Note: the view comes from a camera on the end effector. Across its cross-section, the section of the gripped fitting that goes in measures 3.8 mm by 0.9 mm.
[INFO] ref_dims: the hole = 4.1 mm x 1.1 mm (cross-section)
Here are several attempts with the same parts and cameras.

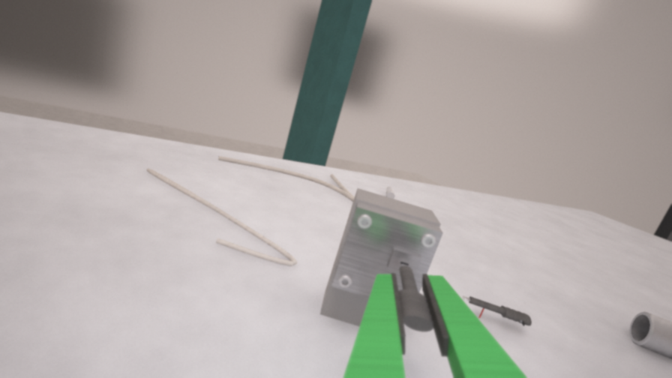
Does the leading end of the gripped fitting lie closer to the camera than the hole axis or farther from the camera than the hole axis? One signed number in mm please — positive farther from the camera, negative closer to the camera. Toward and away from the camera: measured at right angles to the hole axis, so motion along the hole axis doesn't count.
0.1
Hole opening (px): (404, 263)
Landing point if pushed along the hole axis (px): (404, 263)
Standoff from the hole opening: 1.4 mm

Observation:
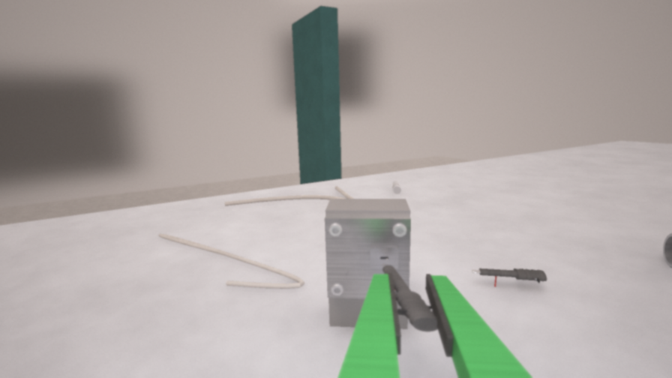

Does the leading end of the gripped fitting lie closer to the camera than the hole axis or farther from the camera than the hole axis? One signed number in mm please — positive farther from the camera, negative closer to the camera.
0.0
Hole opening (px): (384, 258)
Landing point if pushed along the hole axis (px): (384, 258)
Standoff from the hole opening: 6.7 mm

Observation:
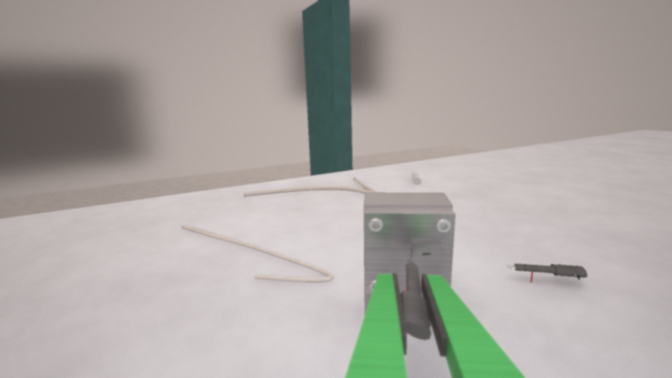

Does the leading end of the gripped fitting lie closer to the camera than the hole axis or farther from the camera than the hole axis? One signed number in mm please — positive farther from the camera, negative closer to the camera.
0.5
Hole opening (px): (426, 254)
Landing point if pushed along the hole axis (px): (411, 258)
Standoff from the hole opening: 3.2 mm

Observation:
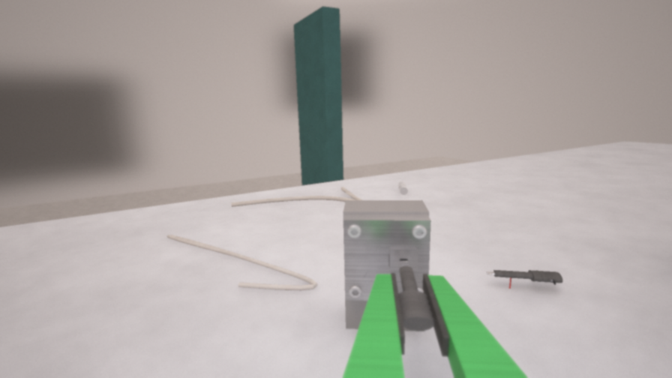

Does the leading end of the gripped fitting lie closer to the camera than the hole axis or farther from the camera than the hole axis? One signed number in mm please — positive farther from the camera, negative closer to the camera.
0.1
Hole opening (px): (403, 260)
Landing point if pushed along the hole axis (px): (403, 260)
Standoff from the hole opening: 5.4 mm

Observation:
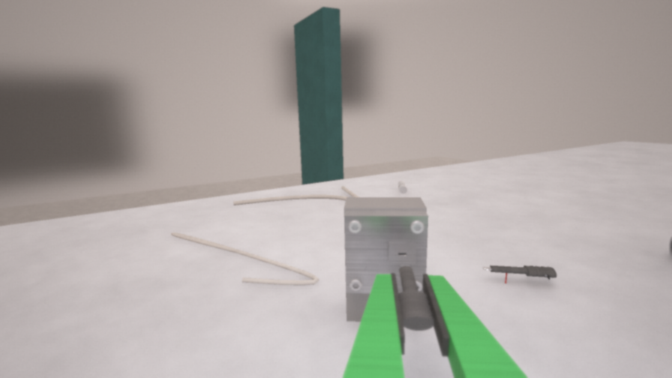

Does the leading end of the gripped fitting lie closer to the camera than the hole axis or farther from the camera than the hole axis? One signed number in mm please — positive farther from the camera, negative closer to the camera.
0.0
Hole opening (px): (402, 254)
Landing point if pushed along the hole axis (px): (402, 254)
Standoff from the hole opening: 12.6 mm
